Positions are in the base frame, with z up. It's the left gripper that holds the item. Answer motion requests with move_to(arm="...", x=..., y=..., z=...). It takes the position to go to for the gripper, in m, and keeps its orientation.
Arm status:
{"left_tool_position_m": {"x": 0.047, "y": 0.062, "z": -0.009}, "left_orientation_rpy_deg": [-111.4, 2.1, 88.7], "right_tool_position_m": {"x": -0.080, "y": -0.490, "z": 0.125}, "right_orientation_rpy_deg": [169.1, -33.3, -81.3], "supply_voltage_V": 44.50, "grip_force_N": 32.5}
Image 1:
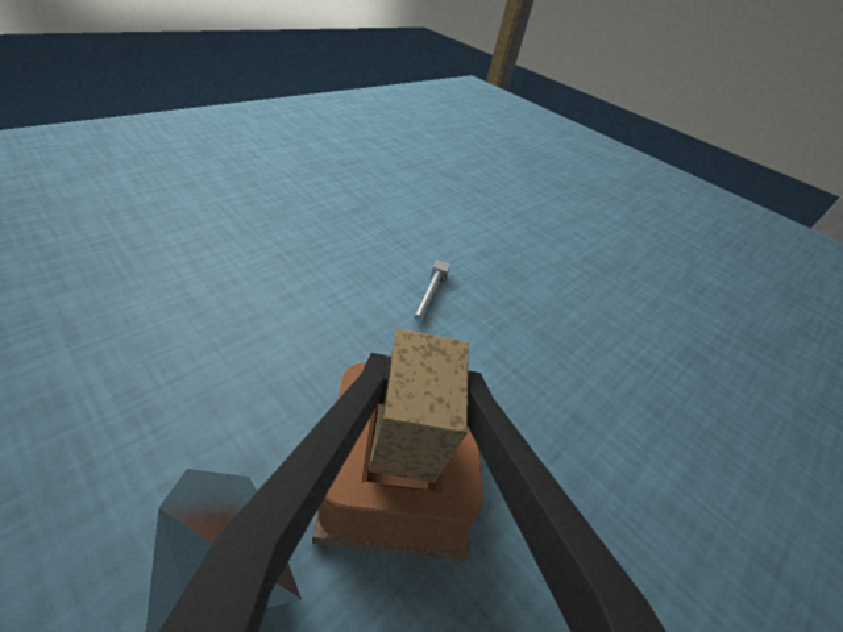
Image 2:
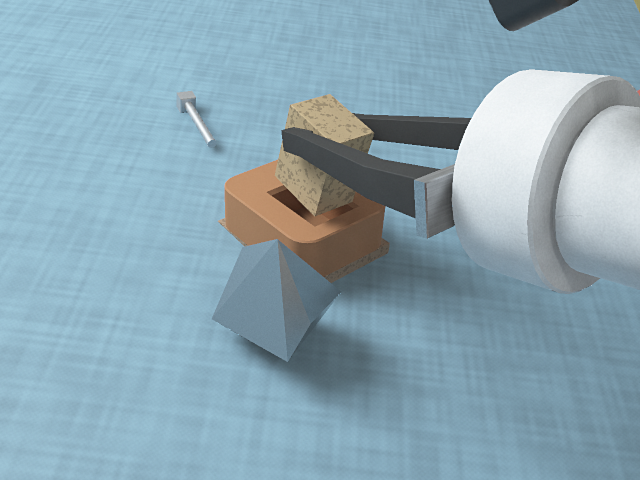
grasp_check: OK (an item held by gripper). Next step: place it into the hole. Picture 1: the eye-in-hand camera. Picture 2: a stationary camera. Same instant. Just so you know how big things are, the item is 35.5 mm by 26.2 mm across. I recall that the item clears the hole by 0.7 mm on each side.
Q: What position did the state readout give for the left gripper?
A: {"x": 0.047, "y": 0.062, "z": -0.009}
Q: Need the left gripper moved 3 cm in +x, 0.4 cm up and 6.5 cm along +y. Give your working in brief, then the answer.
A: Now at {"x": 0.047, "y": 0.062, "z": -0.009}
Move by {"x": 0.030, "y": 0.065, "z": 0.004}
x: 0.047 + 0.030 = 0.077
y: 0.062 + 0.065 = 0.127
z: -0.009 + 0.004 = -0.005
=> move_to(arm="left", x=0.077, y=0.127, z=-0.005)
